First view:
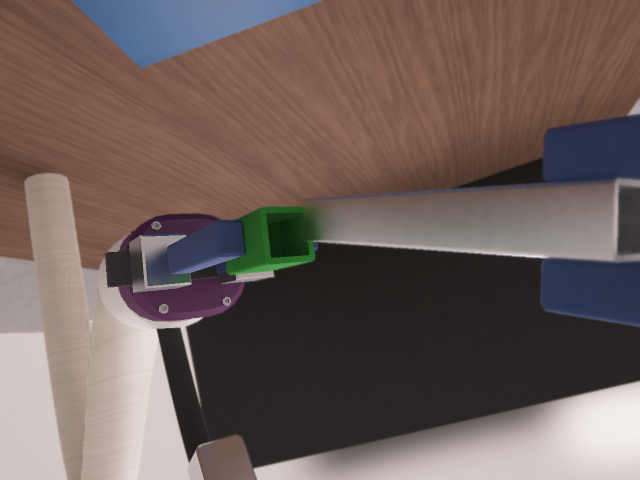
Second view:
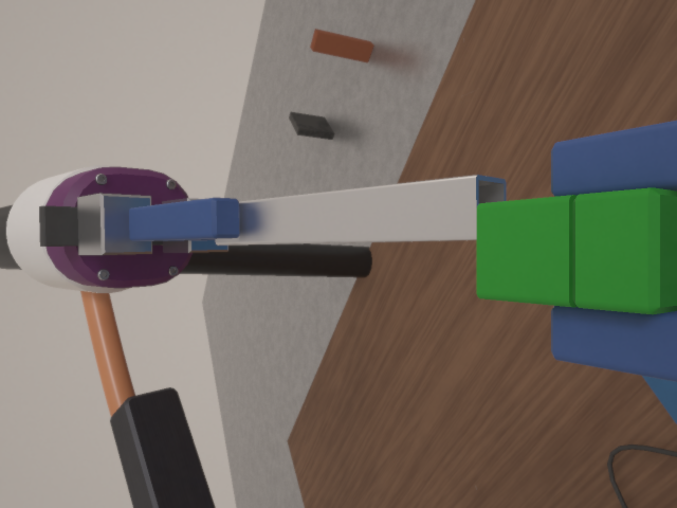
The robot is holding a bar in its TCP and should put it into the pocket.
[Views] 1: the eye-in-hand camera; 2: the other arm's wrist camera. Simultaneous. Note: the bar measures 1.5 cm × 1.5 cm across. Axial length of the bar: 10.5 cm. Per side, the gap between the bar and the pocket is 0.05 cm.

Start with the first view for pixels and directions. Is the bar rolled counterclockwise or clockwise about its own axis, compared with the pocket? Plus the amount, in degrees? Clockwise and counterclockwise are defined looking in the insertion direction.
Clockwise, 1°

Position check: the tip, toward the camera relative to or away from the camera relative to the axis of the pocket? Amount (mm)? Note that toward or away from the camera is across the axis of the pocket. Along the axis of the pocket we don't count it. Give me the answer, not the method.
Away, 10.8 mm

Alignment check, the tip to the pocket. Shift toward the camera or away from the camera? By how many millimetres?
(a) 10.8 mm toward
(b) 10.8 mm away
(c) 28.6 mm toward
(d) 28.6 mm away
a

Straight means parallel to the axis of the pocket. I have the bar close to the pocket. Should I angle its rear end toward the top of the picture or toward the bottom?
Top

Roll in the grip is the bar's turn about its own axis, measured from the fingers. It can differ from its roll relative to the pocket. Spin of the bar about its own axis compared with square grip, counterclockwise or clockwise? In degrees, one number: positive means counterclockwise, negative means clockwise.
0

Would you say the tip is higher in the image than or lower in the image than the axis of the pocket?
Higher

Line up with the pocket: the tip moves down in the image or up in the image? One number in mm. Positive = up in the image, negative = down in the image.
-1.0
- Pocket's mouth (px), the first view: (288, 234)
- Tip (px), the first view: (321, 219)
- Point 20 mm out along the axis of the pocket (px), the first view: (318, 223)
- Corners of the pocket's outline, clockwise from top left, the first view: (265, 212), (304, 212), (309, 255), (271, 257)
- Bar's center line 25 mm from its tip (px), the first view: (364, 219)
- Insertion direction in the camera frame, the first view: [-0.54, 0.17, 0.83]
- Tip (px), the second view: (492, 208)
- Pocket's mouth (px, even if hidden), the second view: (506, 251)
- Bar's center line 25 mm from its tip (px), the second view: (406, 213)
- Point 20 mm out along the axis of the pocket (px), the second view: (440, 251)
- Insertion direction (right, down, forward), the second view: [0.58, 0.00, -0.82]
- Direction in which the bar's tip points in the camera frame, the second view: [0.73, 0.00, -0.69]
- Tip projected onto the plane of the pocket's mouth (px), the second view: (517, 206)
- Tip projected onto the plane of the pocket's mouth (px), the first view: (310, 223)
